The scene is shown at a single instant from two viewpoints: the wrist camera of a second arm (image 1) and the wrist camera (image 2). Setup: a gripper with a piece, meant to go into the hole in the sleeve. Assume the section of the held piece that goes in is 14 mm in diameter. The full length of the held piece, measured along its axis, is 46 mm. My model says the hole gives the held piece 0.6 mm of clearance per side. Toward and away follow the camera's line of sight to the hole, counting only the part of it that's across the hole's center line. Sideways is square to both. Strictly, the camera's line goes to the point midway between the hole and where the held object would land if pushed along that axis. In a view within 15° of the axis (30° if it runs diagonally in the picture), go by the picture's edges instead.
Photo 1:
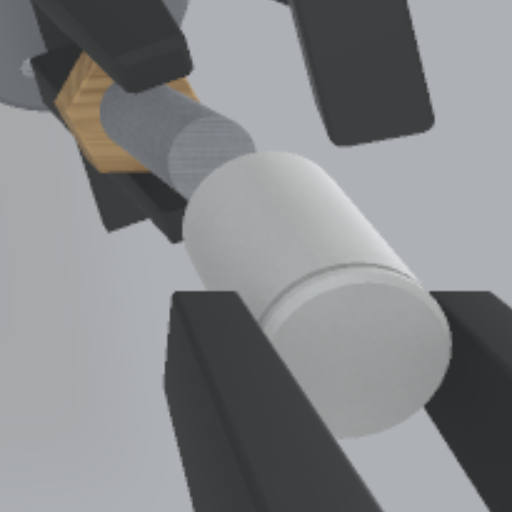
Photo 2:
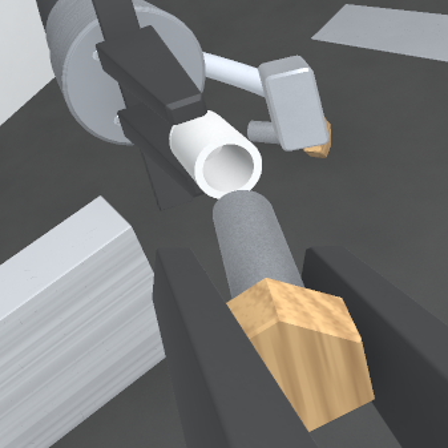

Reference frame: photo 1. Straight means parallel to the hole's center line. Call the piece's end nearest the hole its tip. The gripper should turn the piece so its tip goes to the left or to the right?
So the tip goes to the left.
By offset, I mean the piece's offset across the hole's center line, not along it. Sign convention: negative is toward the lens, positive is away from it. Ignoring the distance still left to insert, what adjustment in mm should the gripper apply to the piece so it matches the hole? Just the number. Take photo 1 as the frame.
-8.8
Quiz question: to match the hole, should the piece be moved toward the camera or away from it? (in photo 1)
Toward it
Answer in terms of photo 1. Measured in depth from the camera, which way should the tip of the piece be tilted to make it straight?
Away from the camera
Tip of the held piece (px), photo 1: (212, 161)
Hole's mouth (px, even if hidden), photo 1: (263, 223)
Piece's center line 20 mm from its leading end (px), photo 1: (166, 131)
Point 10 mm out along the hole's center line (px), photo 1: (235, 182)
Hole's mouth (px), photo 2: (228, 168)
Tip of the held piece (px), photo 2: (242, 214)
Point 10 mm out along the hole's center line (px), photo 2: (242, 183)
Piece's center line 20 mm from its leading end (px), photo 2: (261, 272)
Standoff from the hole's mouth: 29.7 mm
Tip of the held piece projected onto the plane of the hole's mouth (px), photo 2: (199, 164)
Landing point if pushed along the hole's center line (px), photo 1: (289, 278)
